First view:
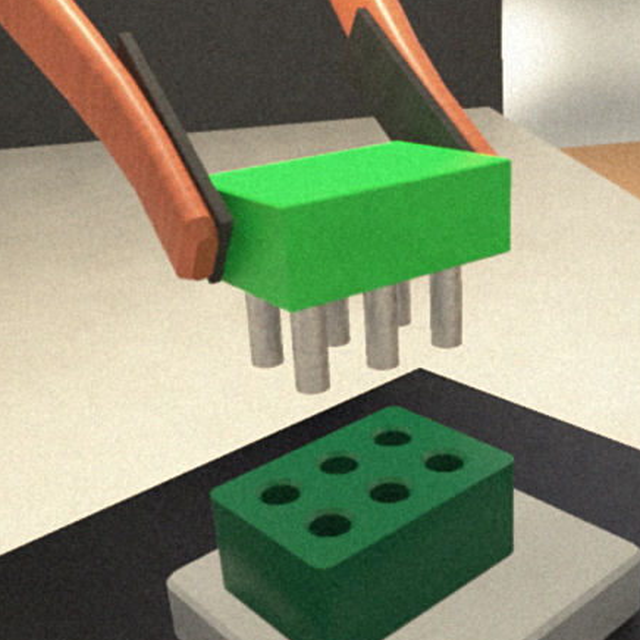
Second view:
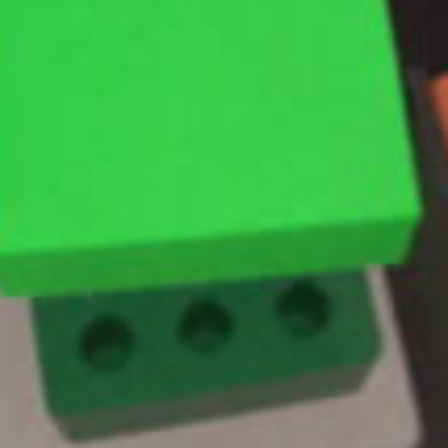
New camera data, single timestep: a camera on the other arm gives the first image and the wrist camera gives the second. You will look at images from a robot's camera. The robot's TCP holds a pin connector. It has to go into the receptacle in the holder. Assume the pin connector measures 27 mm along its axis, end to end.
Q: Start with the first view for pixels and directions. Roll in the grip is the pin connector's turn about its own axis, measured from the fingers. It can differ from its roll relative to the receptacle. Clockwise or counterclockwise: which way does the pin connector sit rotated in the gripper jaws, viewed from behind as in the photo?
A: Counterclockwise
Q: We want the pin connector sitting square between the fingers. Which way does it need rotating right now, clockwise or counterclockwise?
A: It needs rotating clockwise, by 5°.
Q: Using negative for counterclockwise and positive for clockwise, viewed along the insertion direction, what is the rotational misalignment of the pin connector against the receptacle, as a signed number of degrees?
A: +5°
